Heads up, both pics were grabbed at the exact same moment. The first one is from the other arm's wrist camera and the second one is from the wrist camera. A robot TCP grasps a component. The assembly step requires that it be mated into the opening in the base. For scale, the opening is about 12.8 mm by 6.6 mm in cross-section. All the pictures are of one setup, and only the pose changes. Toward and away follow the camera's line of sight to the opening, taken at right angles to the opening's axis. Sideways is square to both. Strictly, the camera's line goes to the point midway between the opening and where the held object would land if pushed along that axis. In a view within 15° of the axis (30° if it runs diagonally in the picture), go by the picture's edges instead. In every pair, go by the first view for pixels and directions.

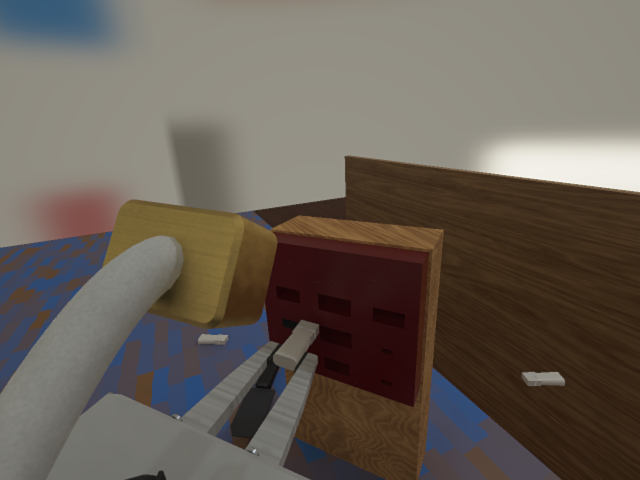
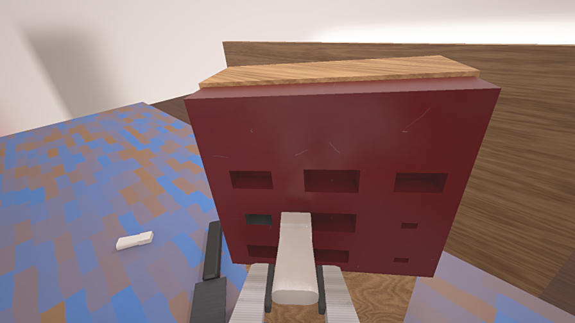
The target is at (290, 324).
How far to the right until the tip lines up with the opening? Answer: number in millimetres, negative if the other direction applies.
-9.6
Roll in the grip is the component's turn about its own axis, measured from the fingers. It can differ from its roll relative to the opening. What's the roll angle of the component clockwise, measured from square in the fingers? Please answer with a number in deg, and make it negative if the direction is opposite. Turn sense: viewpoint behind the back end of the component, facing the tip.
0
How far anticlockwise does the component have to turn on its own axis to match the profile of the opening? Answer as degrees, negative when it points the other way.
5
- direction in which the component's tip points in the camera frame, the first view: [0.38, -0.35, 0.86]

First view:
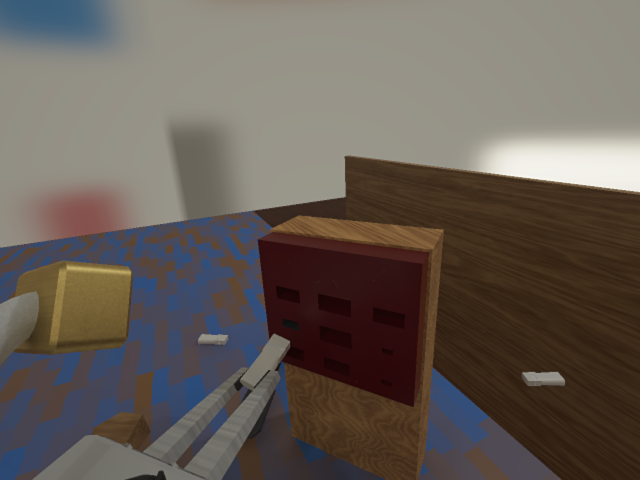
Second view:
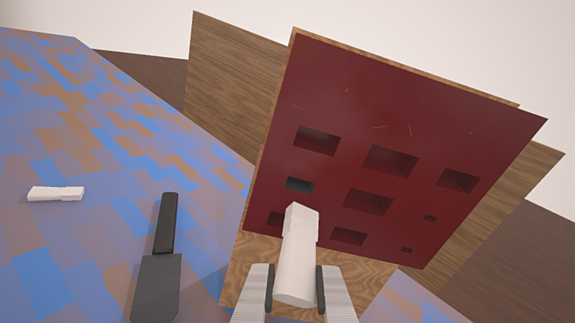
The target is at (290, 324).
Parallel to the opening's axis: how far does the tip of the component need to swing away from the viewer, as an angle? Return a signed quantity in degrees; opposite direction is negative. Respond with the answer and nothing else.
14
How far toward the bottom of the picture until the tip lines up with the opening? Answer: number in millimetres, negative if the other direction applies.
-3.3
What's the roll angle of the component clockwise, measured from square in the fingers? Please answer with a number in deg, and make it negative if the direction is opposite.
30
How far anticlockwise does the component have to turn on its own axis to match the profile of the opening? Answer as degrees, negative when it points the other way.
14
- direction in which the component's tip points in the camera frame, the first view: [0.45, -0.58, 0.67]

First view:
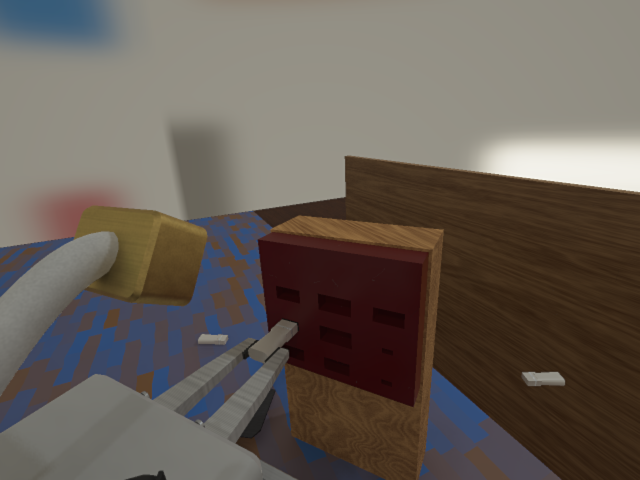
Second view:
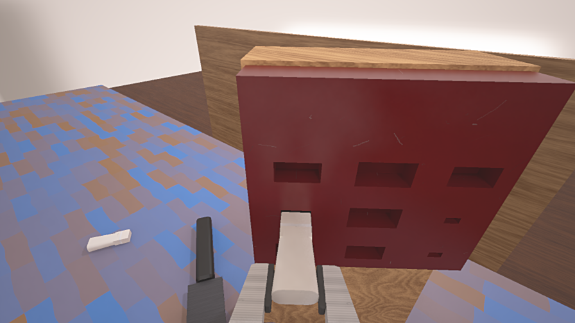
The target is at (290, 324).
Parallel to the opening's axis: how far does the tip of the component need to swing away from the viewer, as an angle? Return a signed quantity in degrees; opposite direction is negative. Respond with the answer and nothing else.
0
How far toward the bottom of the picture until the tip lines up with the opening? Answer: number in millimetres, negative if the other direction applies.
0.0
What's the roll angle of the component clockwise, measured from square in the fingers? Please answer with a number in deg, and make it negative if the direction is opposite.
0
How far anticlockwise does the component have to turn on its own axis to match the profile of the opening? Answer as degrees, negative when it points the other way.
0
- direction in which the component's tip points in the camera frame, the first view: [0.47, -0.31, 0.82]

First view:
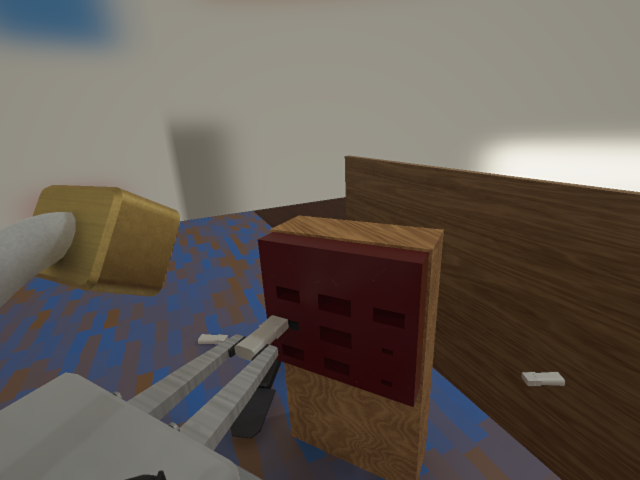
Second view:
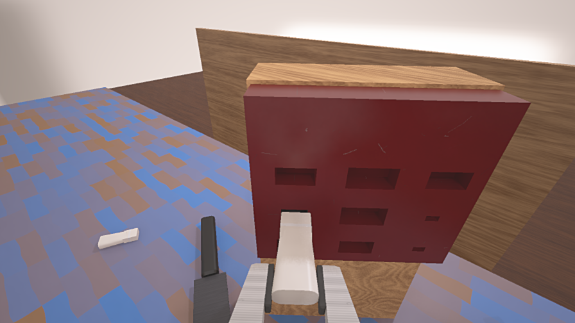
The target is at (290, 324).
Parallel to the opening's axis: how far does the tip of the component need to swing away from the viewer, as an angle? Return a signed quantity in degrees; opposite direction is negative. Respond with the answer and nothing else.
0
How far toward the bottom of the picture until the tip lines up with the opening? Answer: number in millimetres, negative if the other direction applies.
6.0
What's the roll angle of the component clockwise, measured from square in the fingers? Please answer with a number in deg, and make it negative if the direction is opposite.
0
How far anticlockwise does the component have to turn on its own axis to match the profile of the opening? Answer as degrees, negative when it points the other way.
0
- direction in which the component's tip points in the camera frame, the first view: [0.47, -0.31, 0.82]

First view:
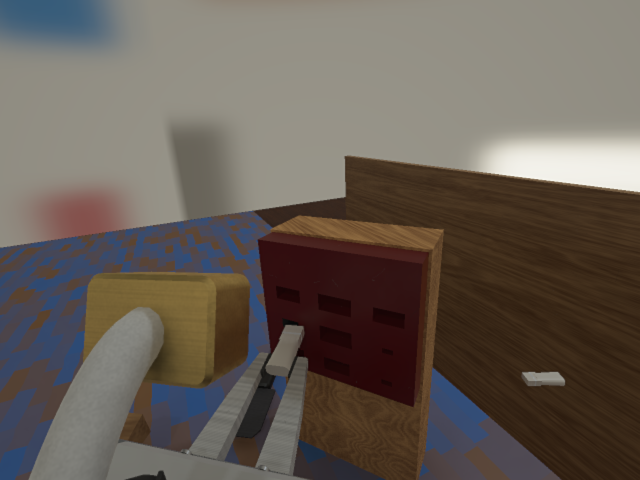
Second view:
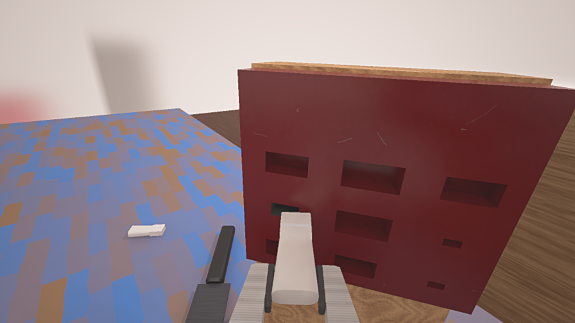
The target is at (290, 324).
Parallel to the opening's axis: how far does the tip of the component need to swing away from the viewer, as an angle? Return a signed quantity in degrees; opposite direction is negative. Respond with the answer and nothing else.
-3
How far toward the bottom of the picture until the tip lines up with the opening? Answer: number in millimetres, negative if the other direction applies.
-4.2
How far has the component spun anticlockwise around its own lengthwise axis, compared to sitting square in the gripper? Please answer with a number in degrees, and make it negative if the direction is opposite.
0
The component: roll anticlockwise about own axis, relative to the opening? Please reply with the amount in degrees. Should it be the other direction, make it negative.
0
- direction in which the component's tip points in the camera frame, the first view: [0.23, -0.47, 0.85]

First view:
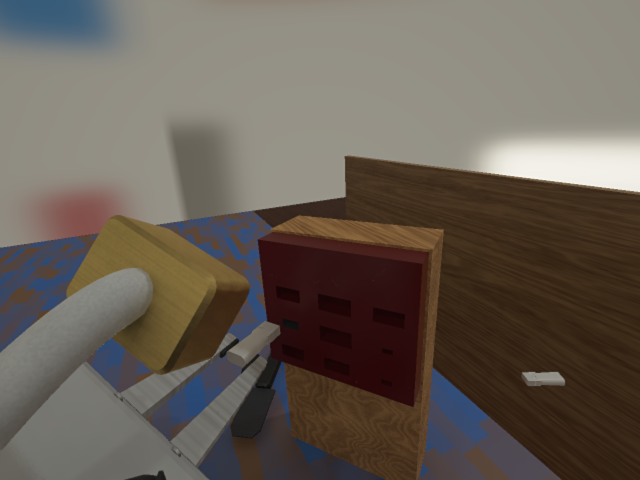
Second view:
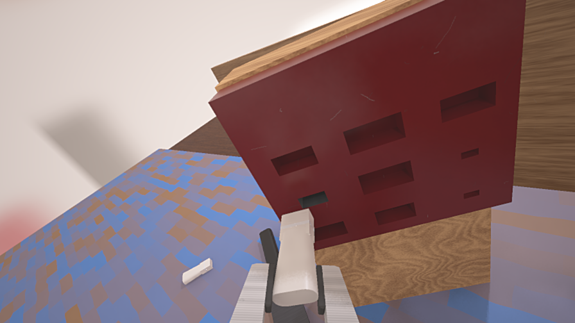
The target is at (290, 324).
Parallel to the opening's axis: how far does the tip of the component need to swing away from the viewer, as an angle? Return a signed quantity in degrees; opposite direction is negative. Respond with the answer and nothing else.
2
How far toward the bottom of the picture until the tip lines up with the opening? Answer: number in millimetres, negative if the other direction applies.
6.6
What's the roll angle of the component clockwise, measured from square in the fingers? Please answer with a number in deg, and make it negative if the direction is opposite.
-23
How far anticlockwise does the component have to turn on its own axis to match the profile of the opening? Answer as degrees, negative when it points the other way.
1
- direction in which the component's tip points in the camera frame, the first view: [0.50, -0.32, 0.80]
